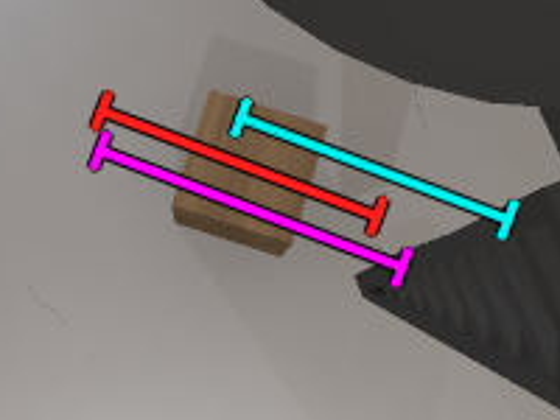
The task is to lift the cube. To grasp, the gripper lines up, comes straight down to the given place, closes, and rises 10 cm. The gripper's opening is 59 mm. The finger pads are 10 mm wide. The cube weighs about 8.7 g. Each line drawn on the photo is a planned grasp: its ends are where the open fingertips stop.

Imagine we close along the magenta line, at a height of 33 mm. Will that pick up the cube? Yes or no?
No
